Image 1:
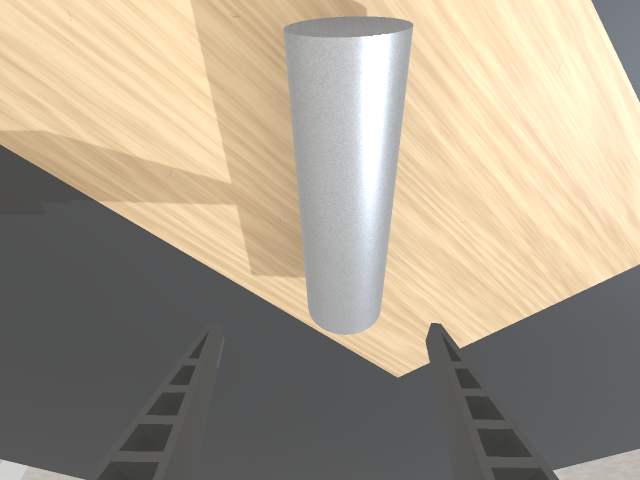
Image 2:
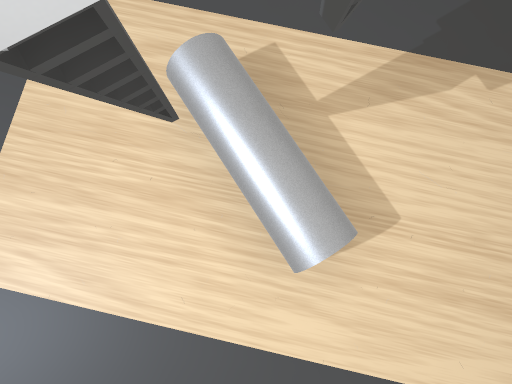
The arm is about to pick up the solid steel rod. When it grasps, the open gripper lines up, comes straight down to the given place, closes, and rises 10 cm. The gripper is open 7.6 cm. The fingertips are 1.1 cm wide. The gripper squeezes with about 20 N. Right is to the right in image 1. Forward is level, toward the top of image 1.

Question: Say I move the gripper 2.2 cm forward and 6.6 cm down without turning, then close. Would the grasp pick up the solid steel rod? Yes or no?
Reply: Yes

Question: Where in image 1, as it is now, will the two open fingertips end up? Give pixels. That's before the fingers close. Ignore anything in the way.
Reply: (246, 187) and (406, 188)

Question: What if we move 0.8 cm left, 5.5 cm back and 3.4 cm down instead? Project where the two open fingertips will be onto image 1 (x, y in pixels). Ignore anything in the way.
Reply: (239, 338) and (379, 340)

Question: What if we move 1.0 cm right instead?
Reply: (247, 330) and (454, 332)
